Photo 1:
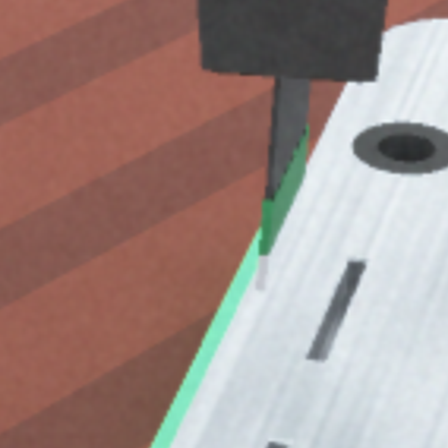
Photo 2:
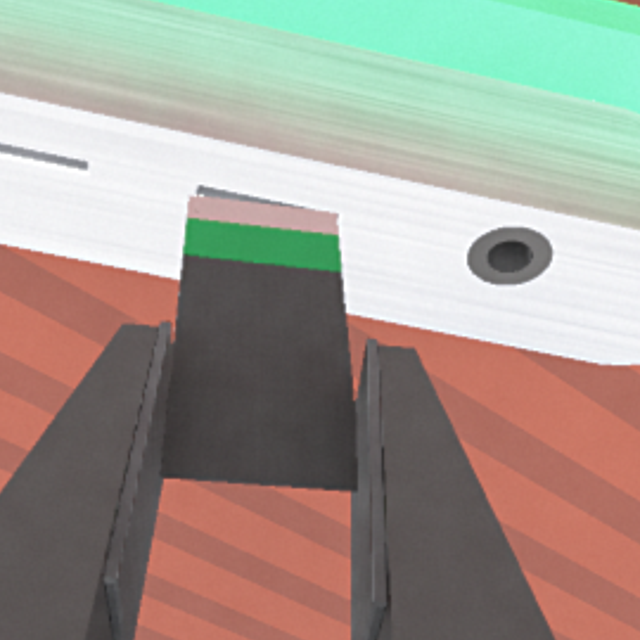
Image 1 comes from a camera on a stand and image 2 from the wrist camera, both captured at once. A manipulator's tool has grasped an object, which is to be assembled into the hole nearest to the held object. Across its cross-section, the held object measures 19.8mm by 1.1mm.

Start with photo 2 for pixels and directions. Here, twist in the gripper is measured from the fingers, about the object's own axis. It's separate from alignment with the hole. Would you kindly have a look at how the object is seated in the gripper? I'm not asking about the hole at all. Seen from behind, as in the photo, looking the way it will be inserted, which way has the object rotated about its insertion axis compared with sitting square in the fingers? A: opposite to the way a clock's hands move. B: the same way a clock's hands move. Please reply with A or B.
B
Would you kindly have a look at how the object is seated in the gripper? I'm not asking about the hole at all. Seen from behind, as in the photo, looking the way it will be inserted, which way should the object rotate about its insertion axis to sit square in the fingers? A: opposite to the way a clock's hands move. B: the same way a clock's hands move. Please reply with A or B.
A
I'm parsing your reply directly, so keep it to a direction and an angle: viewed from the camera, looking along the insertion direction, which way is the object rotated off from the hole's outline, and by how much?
counterclockwise 2°
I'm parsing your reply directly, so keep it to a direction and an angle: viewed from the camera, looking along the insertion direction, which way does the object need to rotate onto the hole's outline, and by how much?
clockwise 2°
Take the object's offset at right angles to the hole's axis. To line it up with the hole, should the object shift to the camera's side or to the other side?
the other side
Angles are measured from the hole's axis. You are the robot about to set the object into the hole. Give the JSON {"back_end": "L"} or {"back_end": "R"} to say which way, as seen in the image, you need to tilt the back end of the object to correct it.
{"back_end": "L"}
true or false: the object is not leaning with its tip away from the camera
true
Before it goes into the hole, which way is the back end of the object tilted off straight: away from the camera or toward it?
The back end is tilted 2° away from the camera.
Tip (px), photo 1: x=279, y=250
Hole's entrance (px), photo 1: x=336, y=308
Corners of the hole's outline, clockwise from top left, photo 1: x=348, y=258, x=367, y=260, x=324, y=360, x=304, y=357
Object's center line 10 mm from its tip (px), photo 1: x=286, y=161
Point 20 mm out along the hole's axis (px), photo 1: x=344, y=137
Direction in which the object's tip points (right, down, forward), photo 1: [-0.07, 0.89, 0.45]
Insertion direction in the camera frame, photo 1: [-0.03, 0.86, 0.52]
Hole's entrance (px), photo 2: x=268, y=206
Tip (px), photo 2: x=262, y=206
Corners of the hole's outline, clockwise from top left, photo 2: x=197, y=185, x=340, y=215, x=336, y=225, x=195, y=196
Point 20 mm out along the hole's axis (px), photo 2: x=256, y=317
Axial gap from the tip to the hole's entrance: 6.7 mm
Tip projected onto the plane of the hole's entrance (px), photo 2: x=266, y=173
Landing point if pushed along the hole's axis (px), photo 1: x=277, y=306
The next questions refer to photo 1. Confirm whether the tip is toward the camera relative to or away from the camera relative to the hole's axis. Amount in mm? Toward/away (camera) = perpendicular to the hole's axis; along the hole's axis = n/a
0.2 mm toward
